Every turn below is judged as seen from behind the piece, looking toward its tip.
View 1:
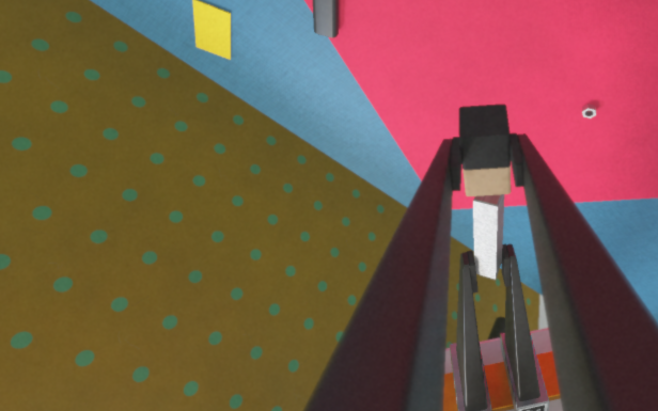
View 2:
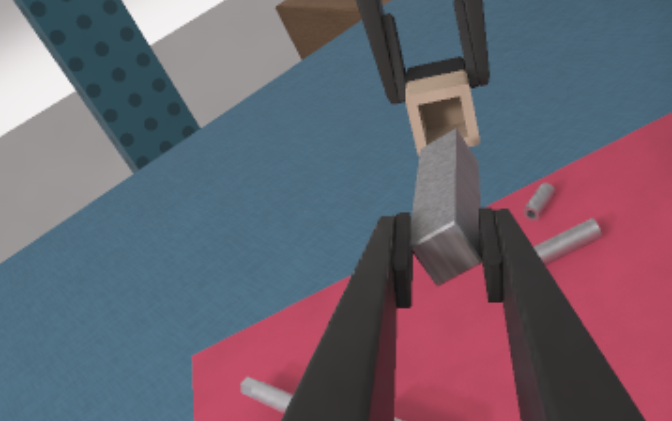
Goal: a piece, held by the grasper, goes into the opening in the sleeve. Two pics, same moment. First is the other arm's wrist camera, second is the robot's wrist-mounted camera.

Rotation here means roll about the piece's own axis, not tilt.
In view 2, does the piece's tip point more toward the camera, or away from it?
Away
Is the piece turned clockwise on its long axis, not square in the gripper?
No
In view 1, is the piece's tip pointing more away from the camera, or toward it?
Toward
